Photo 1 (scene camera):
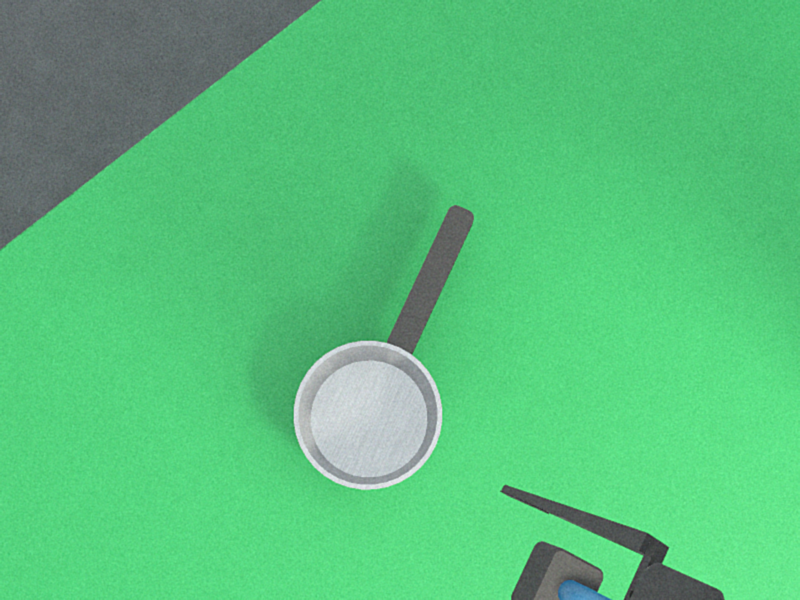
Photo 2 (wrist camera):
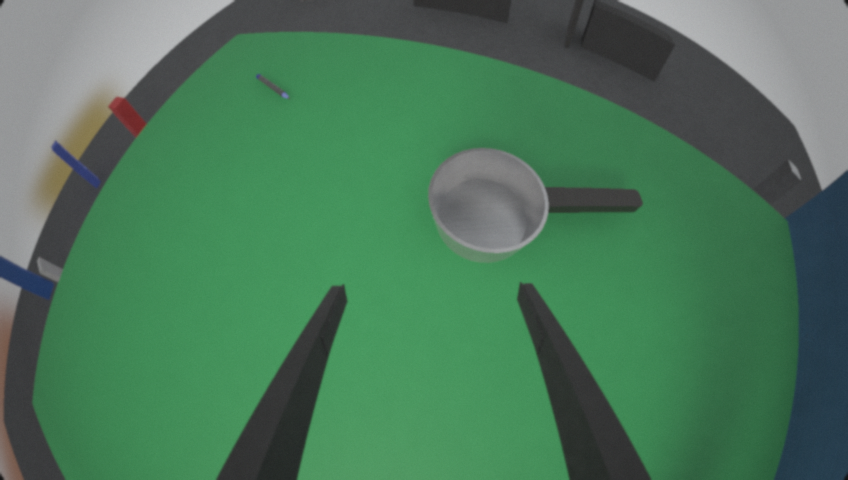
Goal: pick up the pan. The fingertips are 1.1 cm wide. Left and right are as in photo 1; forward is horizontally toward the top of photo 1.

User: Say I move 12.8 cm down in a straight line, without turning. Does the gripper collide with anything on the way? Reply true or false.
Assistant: false
